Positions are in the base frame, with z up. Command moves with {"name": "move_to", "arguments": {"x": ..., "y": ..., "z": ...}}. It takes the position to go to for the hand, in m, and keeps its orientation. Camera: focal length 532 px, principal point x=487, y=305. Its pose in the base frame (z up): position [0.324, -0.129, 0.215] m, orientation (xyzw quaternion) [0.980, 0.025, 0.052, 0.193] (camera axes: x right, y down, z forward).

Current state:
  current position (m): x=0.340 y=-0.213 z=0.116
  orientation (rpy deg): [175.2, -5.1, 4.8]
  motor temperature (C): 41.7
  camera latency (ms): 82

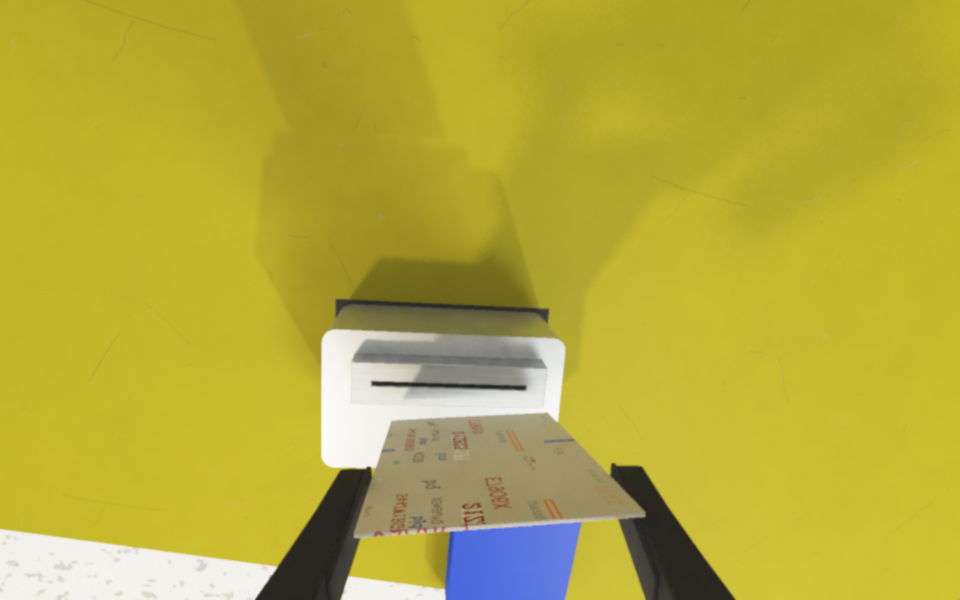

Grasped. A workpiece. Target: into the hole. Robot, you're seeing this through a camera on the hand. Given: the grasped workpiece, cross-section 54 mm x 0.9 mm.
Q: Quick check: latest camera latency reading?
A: 82 ms
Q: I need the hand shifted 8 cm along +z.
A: {"name": "move_to", "arguments": {"x": 0.340, "y": -0.213, "z": 0.196}}
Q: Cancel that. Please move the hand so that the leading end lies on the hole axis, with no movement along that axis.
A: {"name": "move_to", "arguments": {"x": 0.333, "y": -0.205, "z": 0.115}}
